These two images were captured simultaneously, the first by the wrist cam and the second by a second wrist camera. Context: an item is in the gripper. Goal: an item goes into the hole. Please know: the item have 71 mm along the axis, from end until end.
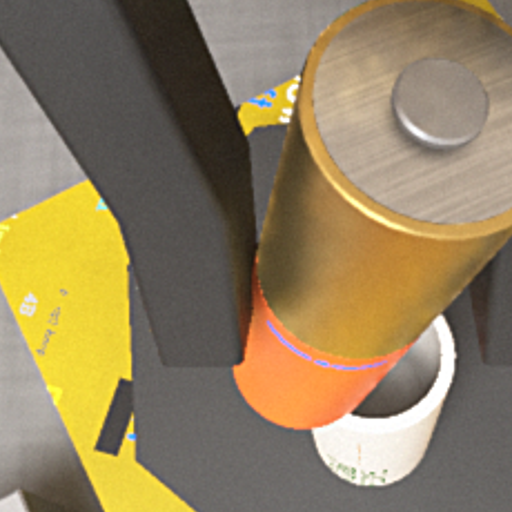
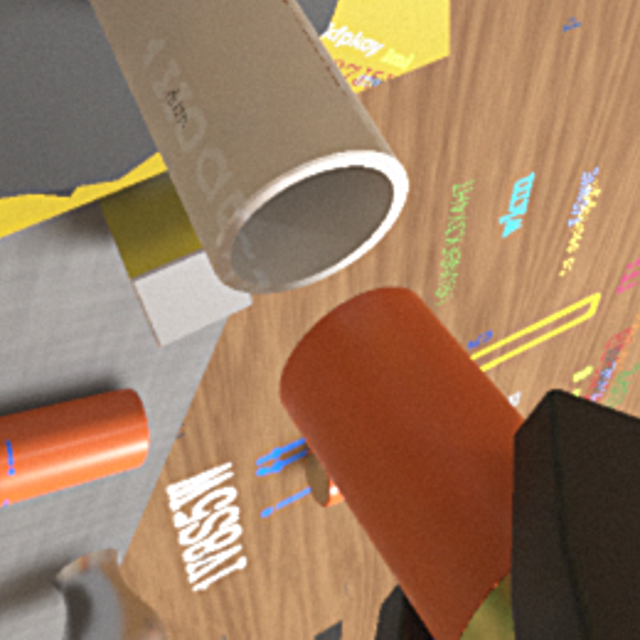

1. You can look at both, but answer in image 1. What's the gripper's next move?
Swing the item's rear end 12° left, pivoting on its tip. Move the item 11 mm right and 4 mm away from the camera. Then slide it straight in.
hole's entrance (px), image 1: (374, 353)
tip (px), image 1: (303, 359)
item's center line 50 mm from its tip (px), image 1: (378, 219)
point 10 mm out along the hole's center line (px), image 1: (375, 334)
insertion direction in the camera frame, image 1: [0.03, 0.31, 0.95]
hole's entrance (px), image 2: (315, 227)
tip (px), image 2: (354, 351)
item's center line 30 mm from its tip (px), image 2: (494, 537)
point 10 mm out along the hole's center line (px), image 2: (350, 289)
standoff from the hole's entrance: 12 mm
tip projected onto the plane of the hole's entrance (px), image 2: (315, 278)
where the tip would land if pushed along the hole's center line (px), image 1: (307, 380)
